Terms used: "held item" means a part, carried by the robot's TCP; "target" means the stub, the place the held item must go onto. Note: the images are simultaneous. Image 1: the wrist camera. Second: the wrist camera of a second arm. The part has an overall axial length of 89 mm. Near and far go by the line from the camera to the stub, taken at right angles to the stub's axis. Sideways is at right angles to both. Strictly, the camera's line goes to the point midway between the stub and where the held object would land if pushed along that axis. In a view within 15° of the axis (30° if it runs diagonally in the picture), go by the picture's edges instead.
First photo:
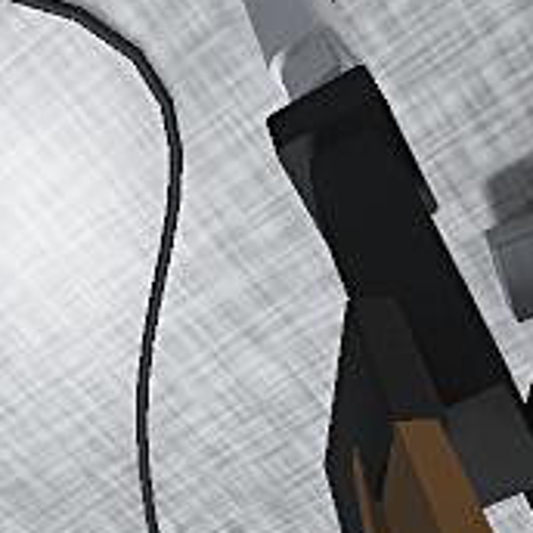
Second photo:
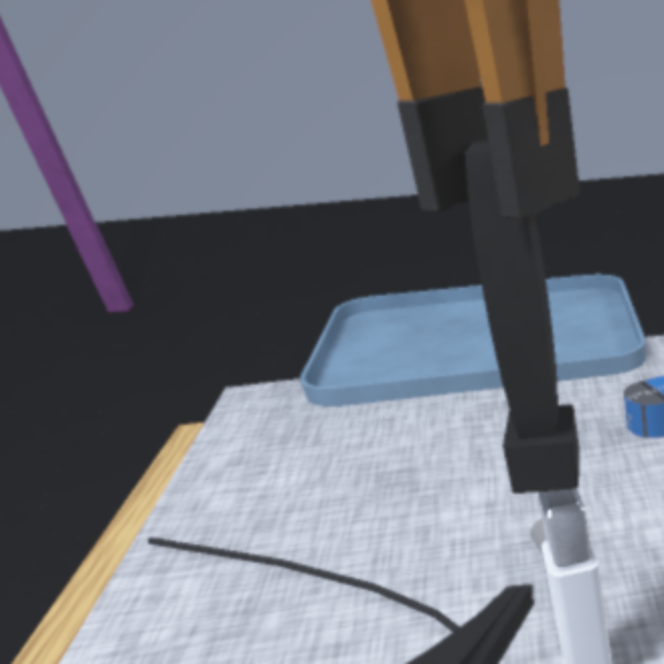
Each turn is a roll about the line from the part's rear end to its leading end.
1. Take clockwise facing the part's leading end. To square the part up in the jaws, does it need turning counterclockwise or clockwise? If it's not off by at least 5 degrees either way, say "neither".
counterclockwise

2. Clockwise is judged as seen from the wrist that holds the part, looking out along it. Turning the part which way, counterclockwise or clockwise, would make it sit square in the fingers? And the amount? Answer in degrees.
clockwise, 32 degrees

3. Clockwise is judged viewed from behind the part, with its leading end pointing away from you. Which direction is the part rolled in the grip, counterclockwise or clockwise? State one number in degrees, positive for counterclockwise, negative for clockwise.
32

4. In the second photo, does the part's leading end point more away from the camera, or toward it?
away

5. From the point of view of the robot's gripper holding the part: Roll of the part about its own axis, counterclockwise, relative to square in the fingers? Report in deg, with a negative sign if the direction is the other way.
32
